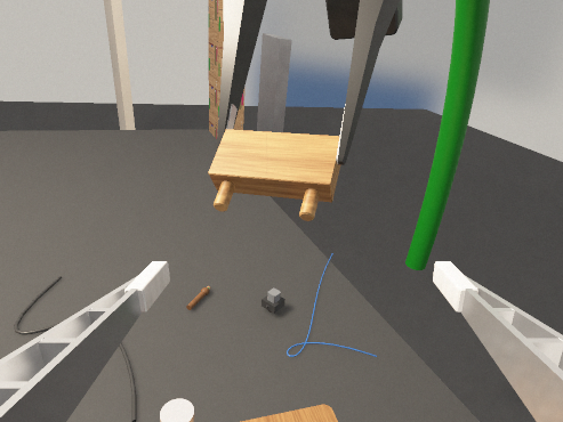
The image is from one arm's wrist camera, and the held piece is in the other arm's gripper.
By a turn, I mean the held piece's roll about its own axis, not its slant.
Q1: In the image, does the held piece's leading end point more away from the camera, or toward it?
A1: Toward
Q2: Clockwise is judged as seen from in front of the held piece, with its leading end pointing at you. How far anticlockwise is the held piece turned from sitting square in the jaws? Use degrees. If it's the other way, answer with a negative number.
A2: -6
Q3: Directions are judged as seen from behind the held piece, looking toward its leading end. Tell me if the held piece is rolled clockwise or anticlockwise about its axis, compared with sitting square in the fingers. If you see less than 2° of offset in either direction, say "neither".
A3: Anticlockwise
